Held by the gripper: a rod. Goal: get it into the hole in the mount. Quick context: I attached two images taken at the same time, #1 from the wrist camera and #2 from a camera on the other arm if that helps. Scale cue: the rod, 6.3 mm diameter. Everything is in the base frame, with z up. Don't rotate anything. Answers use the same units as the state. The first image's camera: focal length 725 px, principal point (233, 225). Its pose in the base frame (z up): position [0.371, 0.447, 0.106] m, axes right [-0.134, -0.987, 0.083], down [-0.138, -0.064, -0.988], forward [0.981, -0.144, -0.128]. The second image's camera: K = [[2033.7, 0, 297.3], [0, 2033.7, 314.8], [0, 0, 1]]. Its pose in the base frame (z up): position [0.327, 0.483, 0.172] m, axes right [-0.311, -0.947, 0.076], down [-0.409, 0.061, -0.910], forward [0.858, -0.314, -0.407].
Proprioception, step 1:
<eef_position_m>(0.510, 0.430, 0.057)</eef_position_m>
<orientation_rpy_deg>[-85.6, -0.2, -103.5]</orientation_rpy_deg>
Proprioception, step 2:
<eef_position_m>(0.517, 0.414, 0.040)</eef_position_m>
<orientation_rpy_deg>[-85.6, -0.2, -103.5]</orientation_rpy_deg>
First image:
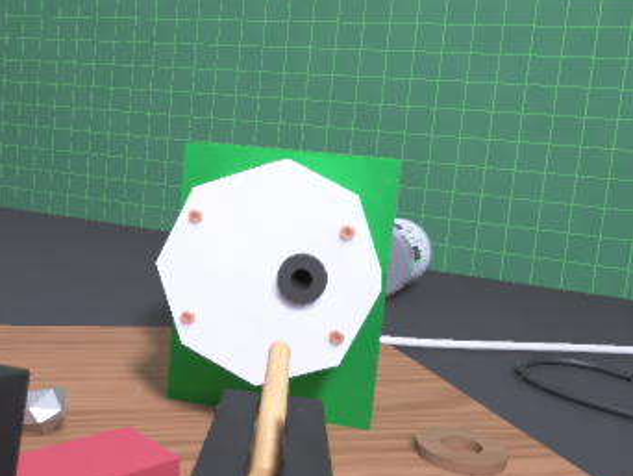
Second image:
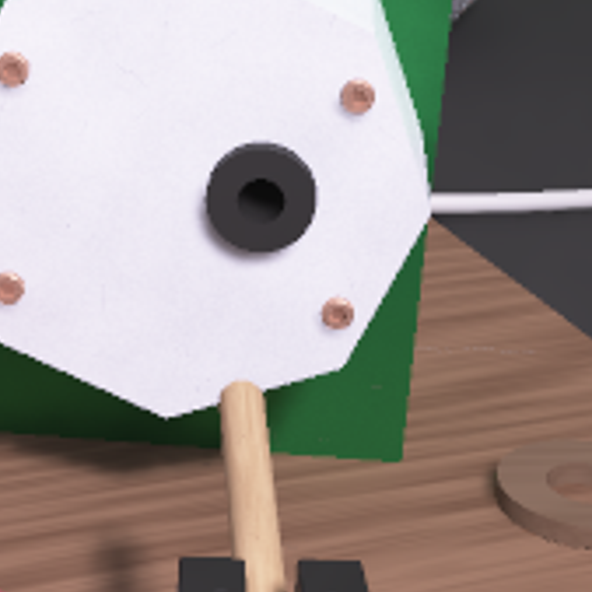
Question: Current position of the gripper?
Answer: (0.517, 0.414, 0.040)

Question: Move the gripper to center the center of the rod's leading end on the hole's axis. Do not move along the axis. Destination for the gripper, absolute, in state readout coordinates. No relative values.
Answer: (0.517, 0.414, 0.053)

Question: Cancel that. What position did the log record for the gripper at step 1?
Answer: (0.510, 0.430, 0.057)

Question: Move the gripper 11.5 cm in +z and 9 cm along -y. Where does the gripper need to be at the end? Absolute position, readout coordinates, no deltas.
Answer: (0.517, 0.324, 0.155)
